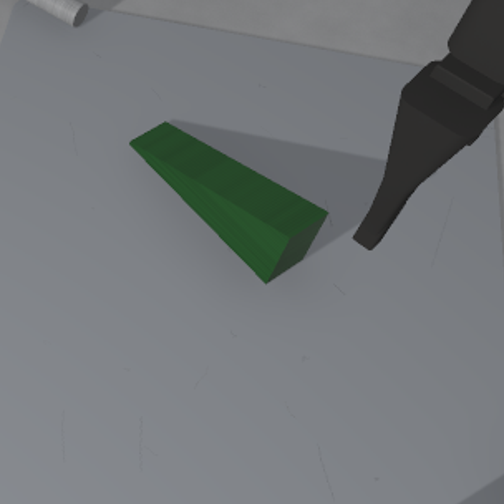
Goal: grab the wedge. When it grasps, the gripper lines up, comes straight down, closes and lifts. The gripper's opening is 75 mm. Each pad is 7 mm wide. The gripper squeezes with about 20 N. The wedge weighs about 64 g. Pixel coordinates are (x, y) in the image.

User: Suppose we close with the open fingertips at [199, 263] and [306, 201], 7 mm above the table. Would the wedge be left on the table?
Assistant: No
